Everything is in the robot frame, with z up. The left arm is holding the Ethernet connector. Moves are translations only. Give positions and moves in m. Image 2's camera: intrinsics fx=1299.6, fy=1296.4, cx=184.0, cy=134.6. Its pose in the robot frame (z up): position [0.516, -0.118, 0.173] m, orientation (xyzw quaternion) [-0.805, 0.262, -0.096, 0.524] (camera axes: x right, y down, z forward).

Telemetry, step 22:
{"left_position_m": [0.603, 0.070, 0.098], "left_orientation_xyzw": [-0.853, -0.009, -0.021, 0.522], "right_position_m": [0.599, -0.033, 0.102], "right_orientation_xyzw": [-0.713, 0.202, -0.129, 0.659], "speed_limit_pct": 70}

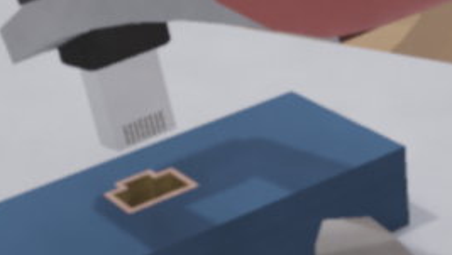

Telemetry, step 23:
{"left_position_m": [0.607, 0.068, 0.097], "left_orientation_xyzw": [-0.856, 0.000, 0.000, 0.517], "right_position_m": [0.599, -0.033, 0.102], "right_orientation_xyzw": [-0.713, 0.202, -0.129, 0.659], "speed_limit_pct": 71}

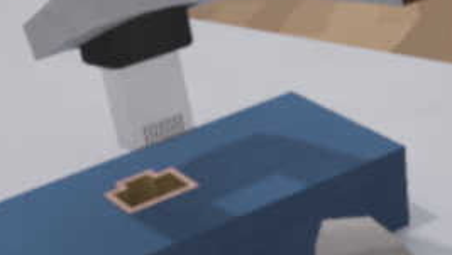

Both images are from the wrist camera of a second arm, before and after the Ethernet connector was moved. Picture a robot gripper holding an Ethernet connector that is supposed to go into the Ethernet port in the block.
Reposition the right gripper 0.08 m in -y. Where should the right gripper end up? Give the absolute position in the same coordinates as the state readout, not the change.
[0.599, -0.113, 0.102]

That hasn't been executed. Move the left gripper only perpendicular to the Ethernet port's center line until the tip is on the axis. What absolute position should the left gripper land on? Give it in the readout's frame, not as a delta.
[0.607, 0.073, 0.097]
